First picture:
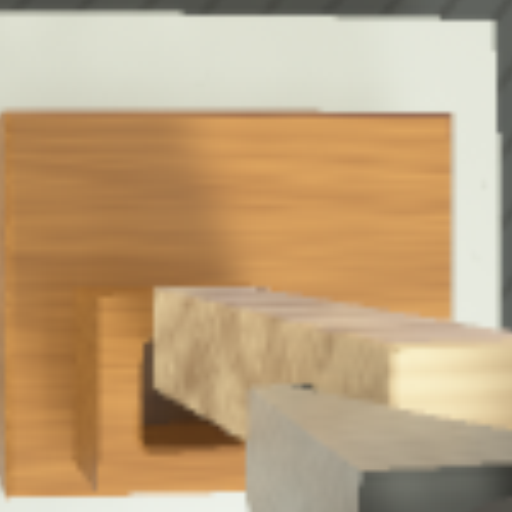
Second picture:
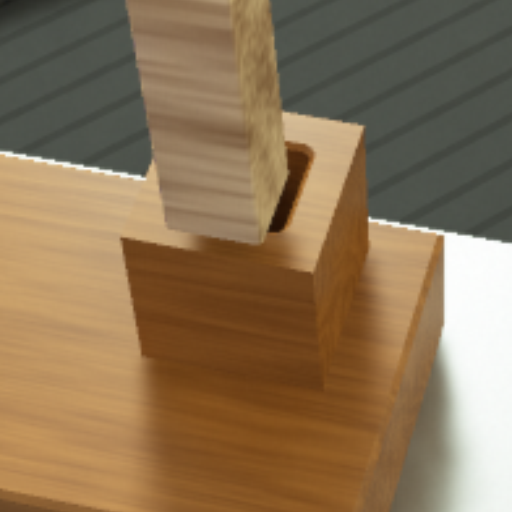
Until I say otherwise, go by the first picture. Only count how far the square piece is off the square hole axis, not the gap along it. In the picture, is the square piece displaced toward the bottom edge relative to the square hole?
No
